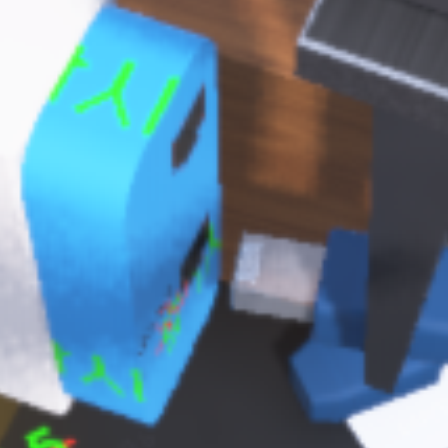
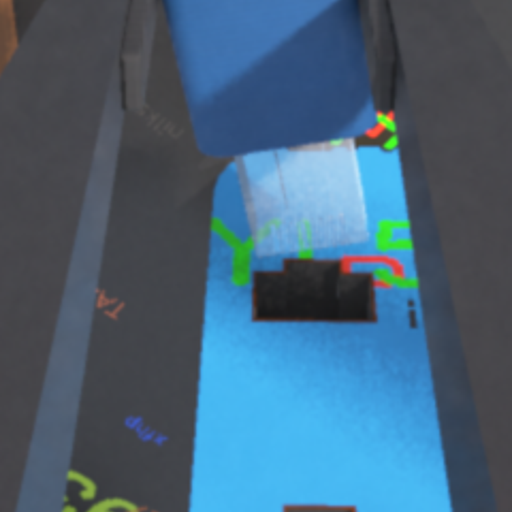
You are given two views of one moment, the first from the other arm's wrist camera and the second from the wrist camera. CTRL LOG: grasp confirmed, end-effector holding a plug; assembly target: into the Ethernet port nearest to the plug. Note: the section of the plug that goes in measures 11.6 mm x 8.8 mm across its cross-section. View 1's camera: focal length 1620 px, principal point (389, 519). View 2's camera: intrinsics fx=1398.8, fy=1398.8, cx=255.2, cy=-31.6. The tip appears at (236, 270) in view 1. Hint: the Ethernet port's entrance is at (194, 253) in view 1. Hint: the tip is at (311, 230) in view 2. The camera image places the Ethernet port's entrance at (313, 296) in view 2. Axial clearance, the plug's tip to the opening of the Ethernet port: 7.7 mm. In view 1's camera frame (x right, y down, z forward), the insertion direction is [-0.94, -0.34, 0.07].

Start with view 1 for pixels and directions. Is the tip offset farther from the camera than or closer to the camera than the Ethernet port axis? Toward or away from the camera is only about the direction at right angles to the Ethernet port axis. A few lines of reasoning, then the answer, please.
View 1: tip at (236, 270), Ethernet port at (194, 253)
View 2: tip at (311, 230), Ethernet port at (313, 296)
Let g be the gap along the axis, d the offset away from view 1's camera, and s the offset downward in view 1
s ≈ 0.3 mm
In view 1 it looks 7.8 mm out along the axis: 0.97 g + 0.23 d = 7.8
In view 2 it looks -0.4 mm across the axis (right is positive): -0.55 d + 0.84 s = -0.4
Solving: g = 7.8 mm, d = 1.2 mm
Final answer: Farther
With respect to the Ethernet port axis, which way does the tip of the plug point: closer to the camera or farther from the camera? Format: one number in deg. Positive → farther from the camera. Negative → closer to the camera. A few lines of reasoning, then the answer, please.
If it were straight, the plug would be seen about 78° from end-on
It's seen about 83° from end-on
Its back end leans 83 - 78 = 5° farther from the camera, so its tip points closer to the camera
Final answer: -5
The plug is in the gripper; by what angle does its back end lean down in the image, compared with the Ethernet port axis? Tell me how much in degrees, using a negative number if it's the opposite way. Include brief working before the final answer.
Tip at (236, 270)
30 mm back along its center line: (405, 299)
If it were straight, that would be at (398, 326)
The difference has a component of 28.2 px up in the image
At about 5.78 px/mm, that's 28.2 / 5.78 = 4.9 mm
Its back end leans asin(4.9 / 30) = 9° that way, so its tip points down in the image
Final answer: -9
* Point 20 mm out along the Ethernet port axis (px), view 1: (302, 291)
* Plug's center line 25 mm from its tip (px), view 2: (269, 26)
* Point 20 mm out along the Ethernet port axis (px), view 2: (317, 139)
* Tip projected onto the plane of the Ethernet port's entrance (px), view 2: (310, 288)
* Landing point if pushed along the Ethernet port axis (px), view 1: (195, 256)
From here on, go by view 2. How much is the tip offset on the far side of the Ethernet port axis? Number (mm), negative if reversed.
1.2
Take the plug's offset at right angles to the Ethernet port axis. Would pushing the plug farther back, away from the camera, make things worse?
Yes
